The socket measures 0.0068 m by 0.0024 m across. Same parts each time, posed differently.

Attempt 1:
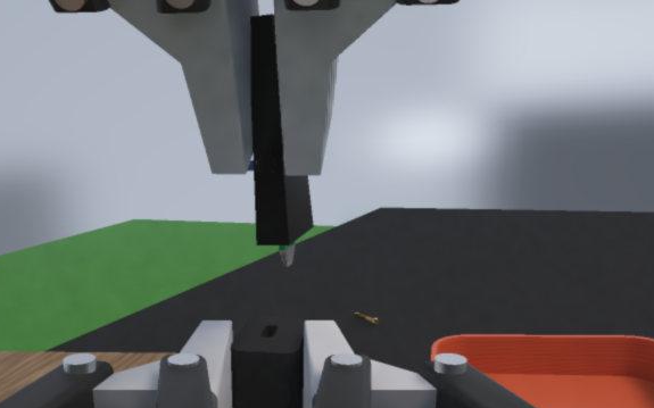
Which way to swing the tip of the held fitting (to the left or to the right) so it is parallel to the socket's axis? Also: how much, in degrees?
4 deg left

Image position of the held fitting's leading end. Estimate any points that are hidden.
(288,264)

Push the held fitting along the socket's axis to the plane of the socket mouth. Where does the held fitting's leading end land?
(288,332)

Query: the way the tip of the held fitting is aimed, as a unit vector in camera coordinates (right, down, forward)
[0.08, 0.93, 0.35]

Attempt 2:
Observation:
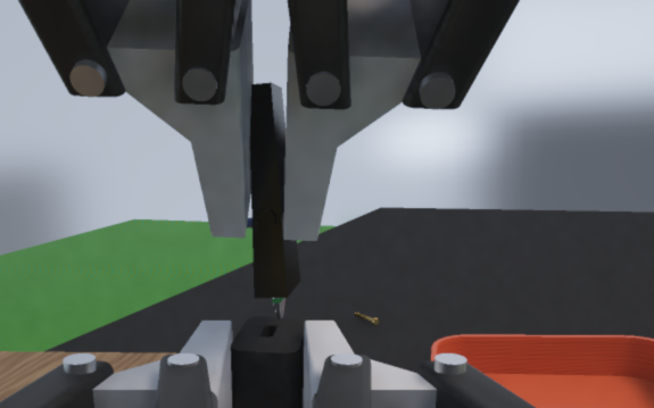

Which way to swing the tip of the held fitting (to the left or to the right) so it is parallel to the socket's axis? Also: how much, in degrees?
3 deg left

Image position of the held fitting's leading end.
(280,317)

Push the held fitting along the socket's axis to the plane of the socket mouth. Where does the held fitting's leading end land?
(280,332)

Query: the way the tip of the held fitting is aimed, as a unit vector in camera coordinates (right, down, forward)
[0.06, 0.96, 0.27]

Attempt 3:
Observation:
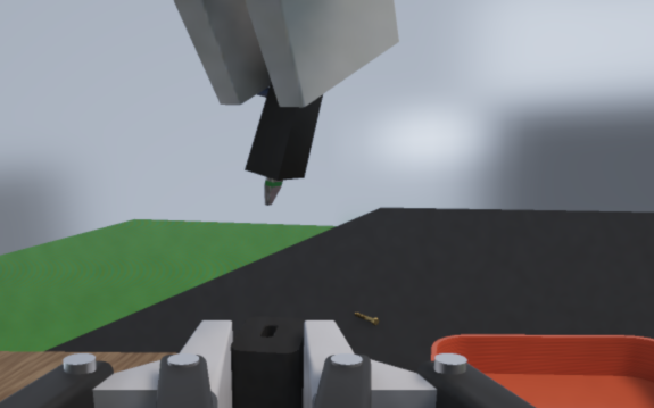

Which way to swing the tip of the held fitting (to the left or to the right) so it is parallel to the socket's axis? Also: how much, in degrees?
15 deg right

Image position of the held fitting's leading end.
(268,204)

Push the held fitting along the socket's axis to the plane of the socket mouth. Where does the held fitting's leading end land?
(269,333)

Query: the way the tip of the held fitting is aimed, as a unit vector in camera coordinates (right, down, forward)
[-0.26, 0.90, 0.34]
